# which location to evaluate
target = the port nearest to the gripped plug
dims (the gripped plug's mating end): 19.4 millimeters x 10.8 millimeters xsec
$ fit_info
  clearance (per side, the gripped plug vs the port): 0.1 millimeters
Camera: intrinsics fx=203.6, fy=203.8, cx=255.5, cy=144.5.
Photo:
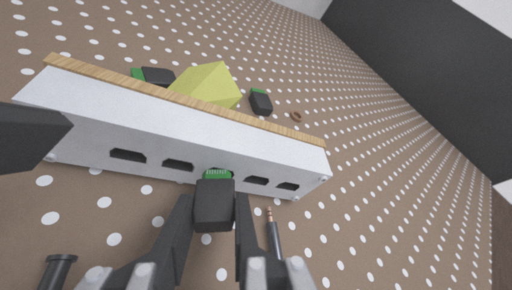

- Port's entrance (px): x=220, y=173
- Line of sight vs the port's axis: 59 degrees
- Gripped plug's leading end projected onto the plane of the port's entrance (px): x=217, y=170
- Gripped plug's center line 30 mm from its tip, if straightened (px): x=213, y=218
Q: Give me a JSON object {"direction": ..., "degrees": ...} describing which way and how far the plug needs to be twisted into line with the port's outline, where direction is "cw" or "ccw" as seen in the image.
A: {"direction": "cw", "degrees": 21}
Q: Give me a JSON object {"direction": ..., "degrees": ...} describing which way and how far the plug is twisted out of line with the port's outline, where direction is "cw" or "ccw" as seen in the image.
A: {"direction": "ccw", "degrees": 21}
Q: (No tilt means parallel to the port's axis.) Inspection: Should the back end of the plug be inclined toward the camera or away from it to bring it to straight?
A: The back end should be inclined 9° away from the camera.
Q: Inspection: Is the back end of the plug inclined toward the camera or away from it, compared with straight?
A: The back end is inclined 9° toward the camera.
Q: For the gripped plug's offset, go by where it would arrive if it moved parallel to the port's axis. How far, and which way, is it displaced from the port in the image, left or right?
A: 3 mm left
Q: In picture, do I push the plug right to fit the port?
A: Yes
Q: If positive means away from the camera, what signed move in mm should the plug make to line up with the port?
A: +3 mm
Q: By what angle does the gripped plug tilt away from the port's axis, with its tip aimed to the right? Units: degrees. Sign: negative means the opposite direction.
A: 0
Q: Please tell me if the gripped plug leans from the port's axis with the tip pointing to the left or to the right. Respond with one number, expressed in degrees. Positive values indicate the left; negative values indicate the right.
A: 0
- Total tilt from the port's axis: 9 degrees
